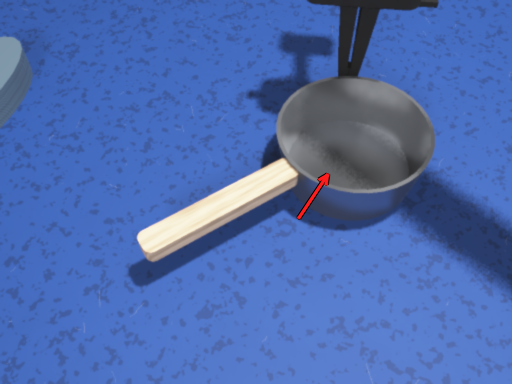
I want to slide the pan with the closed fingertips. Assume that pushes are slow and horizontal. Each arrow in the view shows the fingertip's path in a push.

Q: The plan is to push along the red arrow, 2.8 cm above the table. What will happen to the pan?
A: It slides along with almost no turn.
